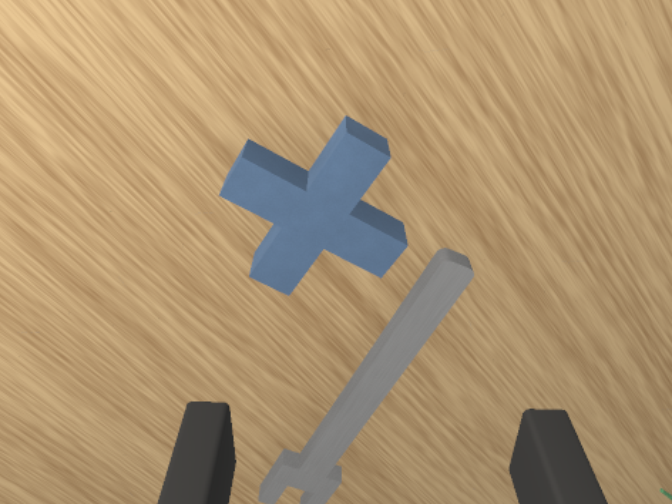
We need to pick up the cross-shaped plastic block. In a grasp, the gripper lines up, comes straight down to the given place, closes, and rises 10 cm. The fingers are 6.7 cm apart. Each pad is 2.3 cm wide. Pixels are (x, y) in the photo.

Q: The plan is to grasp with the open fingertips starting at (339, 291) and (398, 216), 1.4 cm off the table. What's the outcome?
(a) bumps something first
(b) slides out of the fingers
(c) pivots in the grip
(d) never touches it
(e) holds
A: e
